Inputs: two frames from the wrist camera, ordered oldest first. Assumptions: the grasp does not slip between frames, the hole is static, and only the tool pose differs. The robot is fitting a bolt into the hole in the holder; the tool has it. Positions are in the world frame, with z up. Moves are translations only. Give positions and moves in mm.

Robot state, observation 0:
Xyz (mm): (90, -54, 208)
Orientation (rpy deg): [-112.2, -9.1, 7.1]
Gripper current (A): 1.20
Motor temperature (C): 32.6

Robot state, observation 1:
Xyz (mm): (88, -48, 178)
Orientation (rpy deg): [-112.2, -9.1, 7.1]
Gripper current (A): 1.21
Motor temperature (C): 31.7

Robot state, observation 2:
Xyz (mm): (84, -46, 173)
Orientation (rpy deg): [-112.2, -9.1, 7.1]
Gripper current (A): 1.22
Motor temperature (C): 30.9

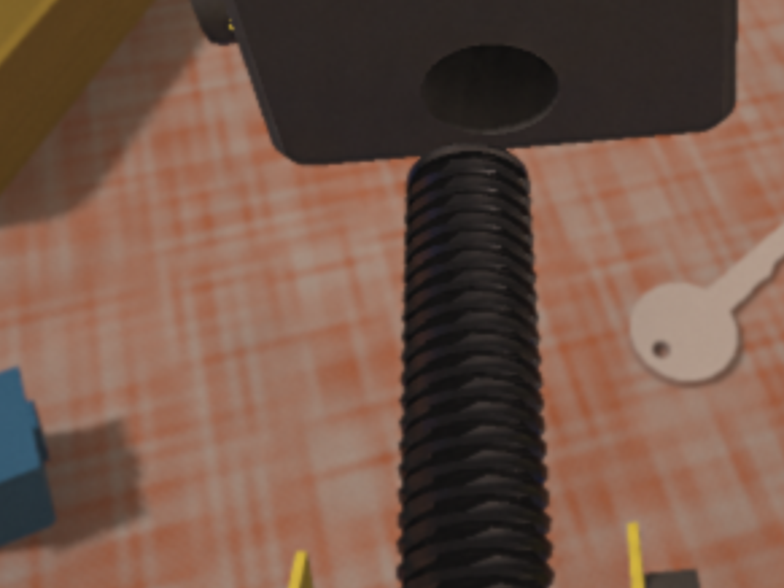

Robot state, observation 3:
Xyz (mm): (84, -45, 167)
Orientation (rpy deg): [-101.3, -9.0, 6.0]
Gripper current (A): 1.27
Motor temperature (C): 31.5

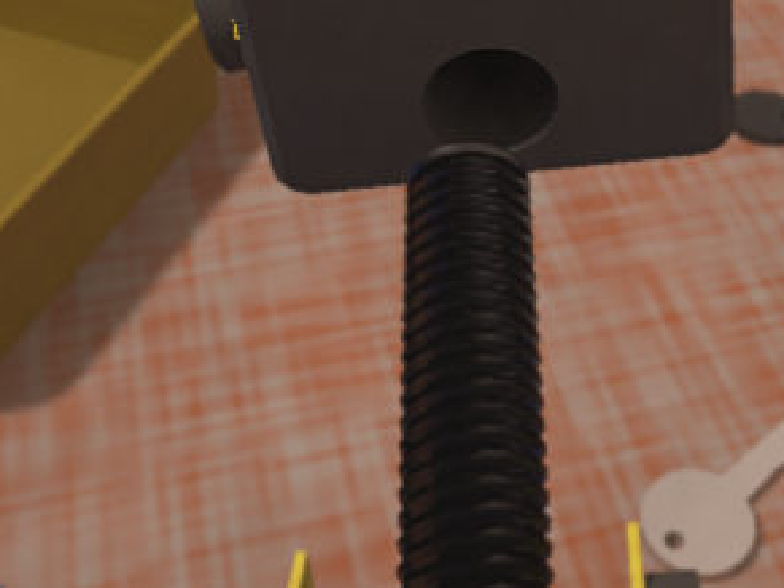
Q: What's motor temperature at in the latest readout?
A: 31.5 C
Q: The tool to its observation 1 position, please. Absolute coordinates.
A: (88, -48, 178)
